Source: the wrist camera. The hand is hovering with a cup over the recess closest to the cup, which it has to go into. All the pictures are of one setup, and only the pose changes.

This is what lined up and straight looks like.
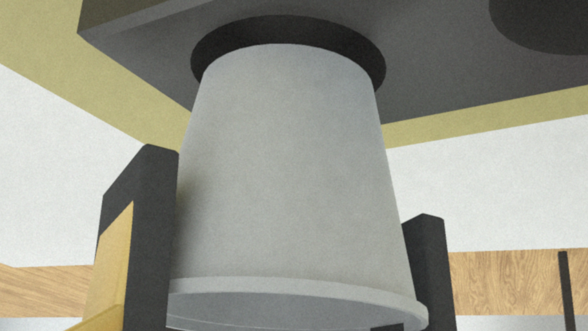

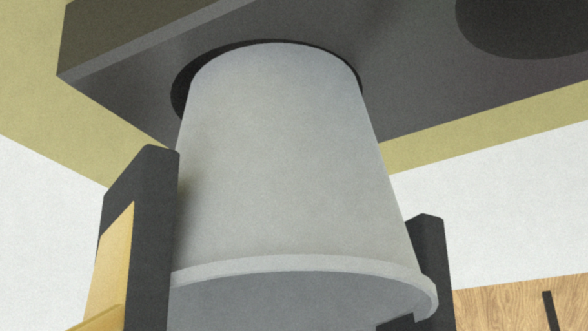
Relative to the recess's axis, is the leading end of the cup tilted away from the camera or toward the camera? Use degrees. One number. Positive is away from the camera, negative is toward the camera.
0
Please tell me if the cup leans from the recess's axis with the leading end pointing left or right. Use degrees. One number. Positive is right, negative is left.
0

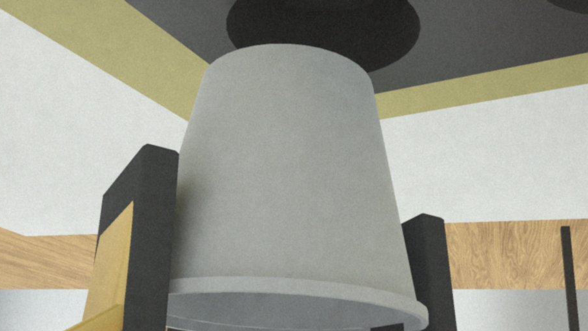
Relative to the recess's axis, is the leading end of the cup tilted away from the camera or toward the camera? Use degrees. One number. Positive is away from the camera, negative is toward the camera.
2
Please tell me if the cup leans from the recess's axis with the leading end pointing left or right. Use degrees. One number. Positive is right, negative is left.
0

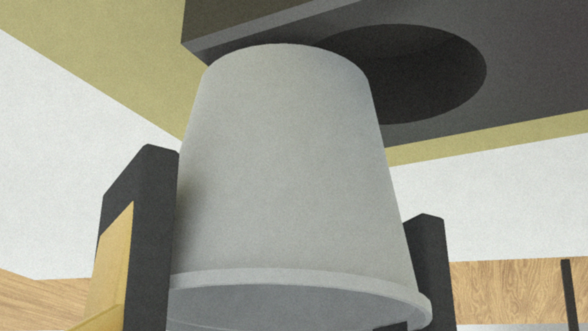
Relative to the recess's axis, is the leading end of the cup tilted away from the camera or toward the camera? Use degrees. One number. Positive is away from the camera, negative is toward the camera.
1
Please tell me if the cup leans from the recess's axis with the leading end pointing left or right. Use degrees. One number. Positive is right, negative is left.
-1

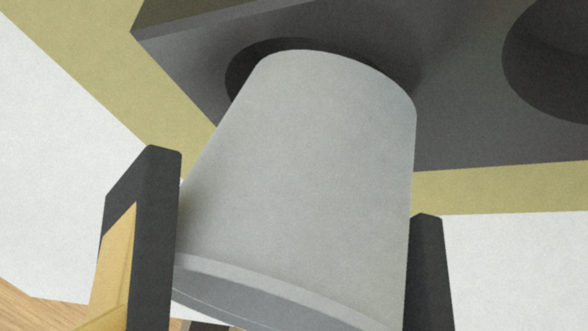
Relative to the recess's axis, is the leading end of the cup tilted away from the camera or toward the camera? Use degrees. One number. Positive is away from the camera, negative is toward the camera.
-8
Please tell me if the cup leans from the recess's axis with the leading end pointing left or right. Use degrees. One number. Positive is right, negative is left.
4

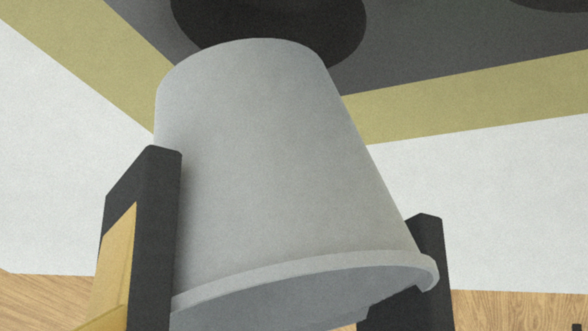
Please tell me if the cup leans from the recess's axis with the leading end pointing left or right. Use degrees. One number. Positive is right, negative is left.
-20

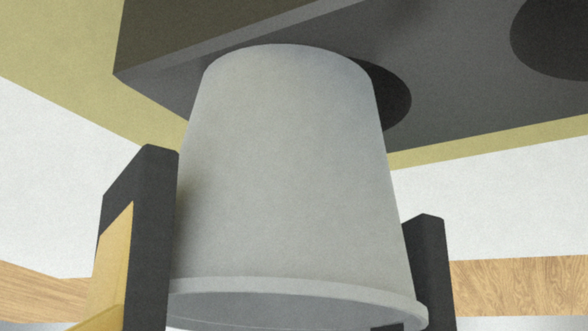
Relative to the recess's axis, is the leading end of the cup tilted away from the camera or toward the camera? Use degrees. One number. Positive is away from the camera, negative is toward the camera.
0
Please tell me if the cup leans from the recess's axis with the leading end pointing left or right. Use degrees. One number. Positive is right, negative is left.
0
